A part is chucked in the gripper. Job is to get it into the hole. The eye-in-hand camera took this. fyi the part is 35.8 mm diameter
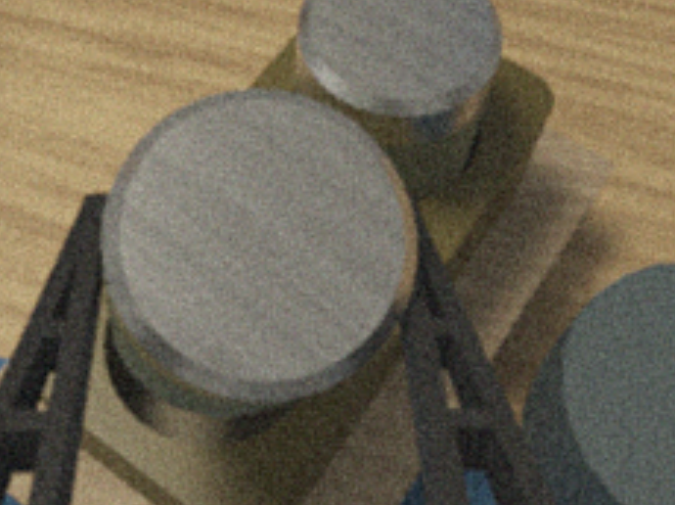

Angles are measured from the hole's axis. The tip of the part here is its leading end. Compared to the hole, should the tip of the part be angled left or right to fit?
Right.
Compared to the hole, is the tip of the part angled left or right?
Left.
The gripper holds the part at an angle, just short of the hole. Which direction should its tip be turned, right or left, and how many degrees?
Right, 5.9 degrees
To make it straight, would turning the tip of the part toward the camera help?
Yes
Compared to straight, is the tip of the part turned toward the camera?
No
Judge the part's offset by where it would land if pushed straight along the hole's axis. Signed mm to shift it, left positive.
1.9 mm
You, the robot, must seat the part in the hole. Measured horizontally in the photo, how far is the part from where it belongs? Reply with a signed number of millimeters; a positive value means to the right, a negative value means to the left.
+1.9 mm
